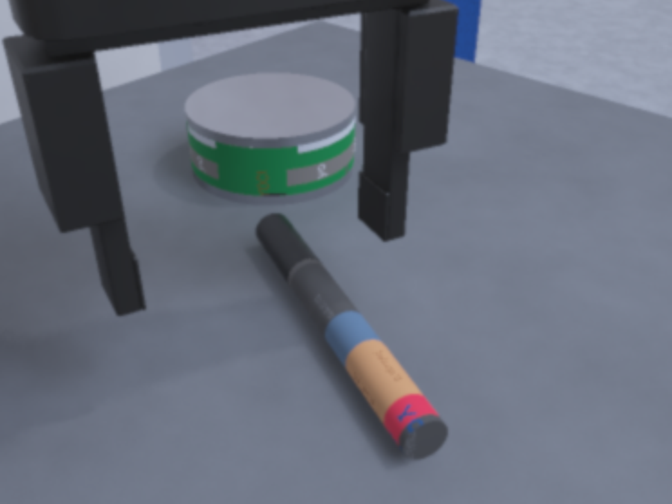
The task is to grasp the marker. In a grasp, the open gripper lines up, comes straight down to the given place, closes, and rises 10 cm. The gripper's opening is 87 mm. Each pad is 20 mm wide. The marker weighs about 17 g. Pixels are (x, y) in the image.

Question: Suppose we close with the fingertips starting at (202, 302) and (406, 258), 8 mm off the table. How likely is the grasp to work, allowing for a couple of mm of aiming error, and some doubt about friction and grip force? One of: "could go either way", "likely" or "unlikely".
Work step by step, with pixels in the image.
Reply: Way in: clear.
The fingers overlap it by 8 mm from their tips.
Width at the pads: 16 mm
Once gripped, the pads press on it head-on.
Weight: about 17 g
Center of mass: (335, 316), 28 mm horizontally from the middle of where it's gripped
The pads can hold that.
Answer: likely
